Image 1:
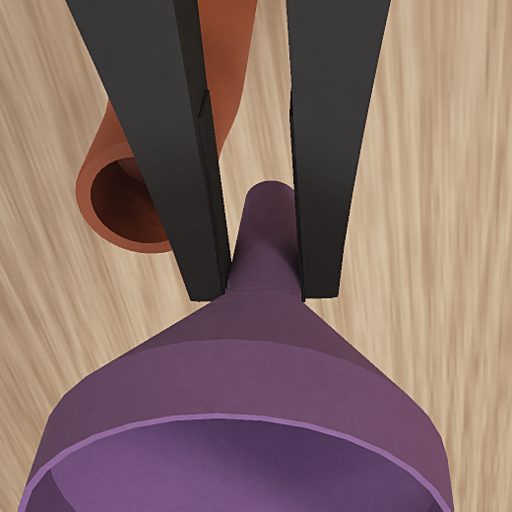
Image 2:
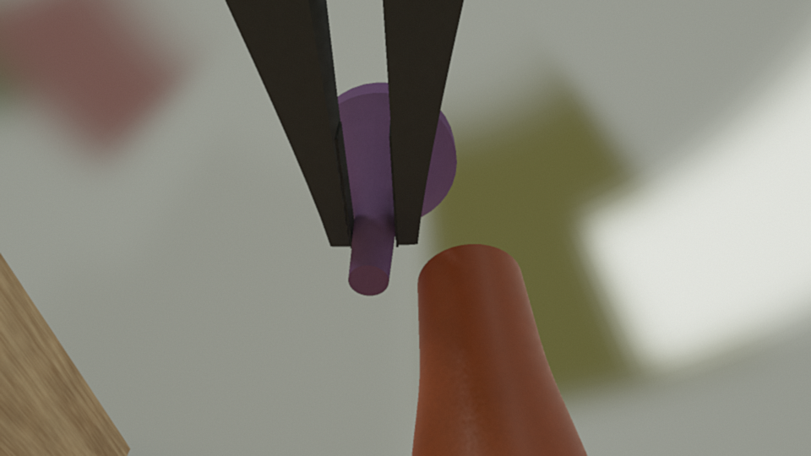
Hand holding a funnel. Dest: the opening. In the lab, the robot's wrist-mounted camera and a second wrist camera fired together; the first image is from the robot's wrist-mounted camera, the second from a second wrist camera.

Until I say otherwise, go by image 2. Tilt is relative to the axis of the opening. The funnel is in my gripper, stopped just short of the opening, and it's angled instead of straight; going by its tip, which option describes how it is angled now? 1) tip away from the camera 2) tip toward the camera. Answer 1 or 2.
2

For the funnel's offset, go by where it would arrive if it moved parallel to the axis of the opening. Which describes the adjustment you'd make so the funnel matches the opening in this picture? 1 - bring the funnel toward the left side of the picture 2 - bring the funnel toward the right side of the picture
2
